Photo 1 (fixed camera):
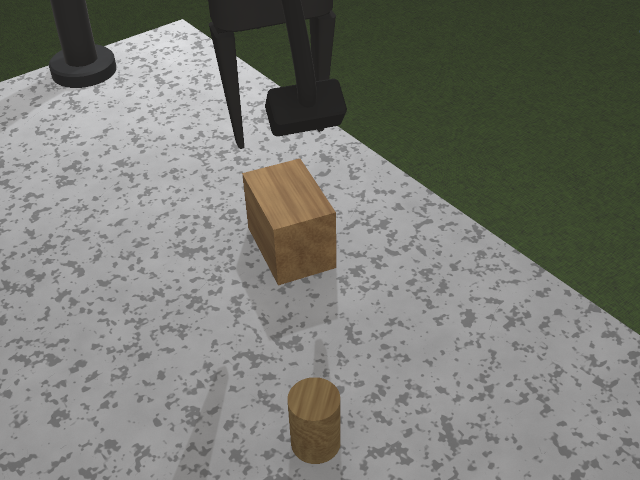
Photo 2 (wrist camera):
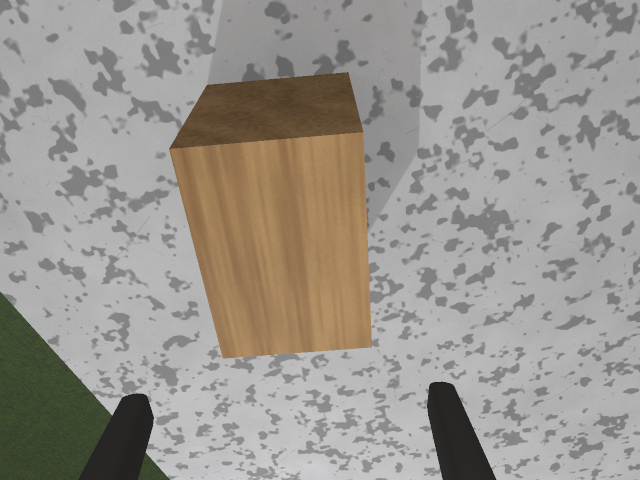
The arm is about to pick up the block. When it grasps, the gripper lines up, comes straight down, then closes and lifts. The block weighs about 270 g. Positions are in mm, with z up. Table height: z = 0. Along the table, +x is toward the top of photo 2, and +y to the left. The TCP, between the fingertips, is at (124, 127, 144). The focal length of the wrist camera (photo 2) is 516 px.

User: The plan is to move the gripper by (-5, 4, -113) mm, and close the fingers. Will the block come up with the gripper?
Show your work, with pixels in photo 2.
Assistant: Open fingertips: (207, 209) and (367, 203)
Their height above the table: 31 mm
Way in: clear.
The fingers overlap it by 43 mm from their tips.
Width at the pads: 63 mm
Once gripped, the pads press on it head-on.
Weight: about 270 g
Center of mass: (286, 212), 3 mm horizontally from the middle of where it's gripped
The pads can hold that.
Answer: Yes.

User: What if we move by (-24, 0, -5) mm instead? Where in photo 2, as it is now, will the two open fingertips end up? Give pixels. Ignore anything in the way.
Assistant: (169, 448) and (415, 439)

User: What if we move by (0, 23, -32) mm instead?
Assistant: (101, 323) and (331, 314)
